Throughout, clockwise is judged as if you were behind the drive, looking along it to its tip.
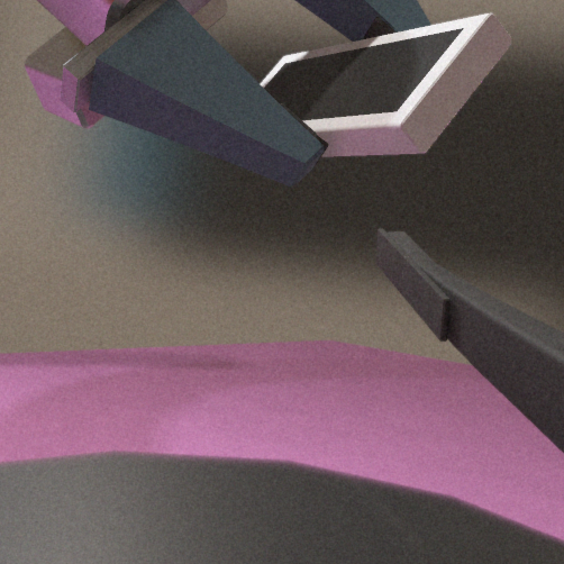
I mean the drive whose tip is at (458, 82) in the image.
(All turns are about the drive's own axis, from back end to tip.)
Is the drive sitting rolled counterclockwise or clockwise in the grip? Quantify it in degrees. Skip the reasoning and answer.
8.9° clockwise
